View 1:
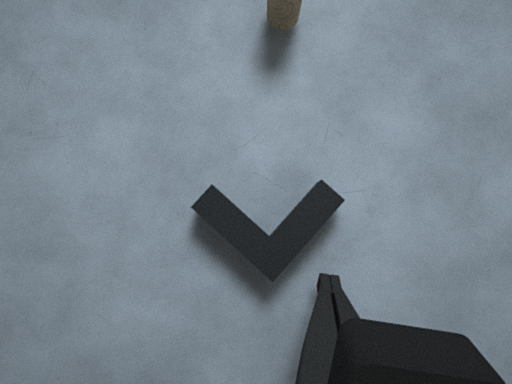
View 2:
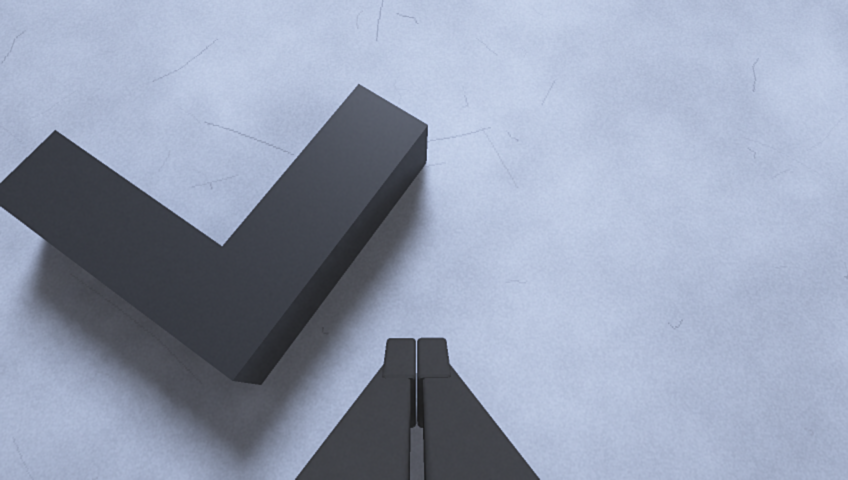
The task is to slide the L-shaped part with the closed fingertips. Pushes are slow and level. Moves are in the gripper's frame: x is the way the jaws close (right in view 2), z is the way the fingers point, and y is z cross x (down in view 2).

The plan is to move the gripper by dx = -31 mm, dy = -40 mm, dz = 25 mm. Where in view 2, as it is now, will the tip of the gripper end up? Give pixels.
(304, 190)

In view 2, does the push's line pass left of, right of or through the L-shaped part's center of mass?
Right of it

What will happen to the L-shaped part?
It slides, and turns counterclockwise by about 25° (seen from above).
